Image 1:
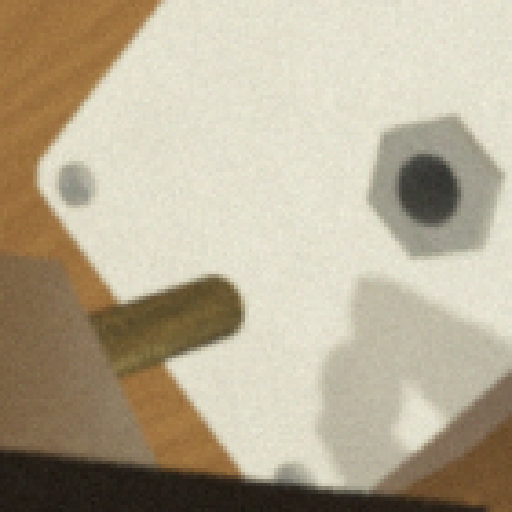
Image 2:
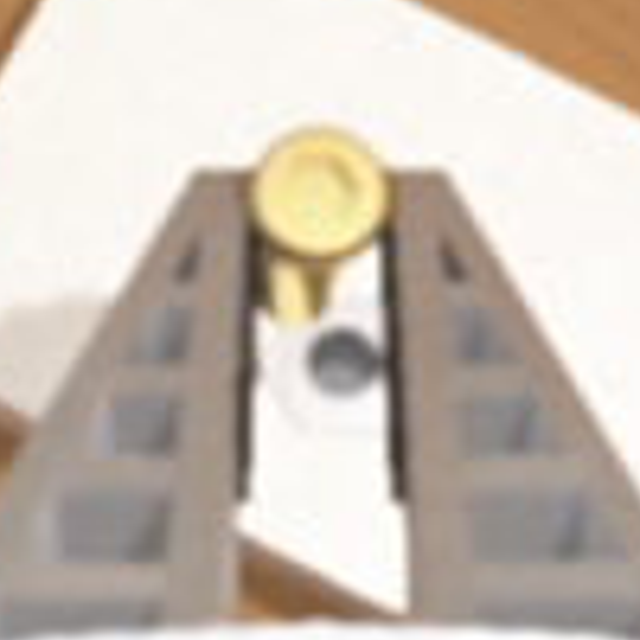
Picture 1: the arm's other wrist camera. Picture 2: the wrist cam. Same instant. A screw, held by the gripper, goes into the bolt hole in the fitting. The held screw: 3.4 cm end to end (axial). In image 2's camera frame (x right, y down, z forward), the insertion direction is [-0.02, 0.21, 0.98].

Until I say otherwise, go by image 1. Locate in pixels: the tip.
(219,306)

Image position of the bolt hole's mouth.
(427,190)

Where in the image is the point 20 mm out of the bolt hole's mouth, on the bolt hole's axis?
(301,238)

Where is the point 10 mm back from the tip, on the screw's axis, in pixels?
(145,331)

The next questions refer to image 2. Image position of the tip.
(293,293)

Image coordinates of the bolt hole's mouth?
(342,363)

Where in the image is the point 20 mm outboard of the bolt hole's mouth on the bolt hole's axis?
(348,323)

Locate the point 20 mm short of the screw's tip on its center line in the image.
(308,238)

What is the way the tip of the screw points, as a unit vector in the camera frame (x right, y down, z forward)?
[-0.06, 0.21, 0.97]

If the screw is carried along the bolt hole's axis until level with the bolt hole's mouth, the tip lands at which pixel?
(291,355)

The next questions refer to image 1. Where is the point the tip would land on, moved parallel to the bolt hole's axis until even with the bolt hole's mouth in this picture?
(408,231)

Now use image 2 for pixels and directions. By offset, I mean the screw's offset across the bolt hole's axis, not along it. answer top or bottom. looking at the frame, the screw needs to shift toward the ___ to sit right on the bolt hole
bottom

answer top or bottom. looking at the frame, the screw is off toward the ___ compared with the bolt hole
top

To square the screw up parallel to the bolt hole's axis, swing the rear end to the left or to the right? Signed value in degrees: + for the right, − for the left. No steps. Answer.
-2

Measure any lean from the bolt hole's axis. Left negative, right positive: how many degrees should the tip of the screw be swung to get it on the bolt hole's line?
2°

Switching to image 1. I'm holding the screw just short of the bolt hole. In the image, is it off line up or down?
down

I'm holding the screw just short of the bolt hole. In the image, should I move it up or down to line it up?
up
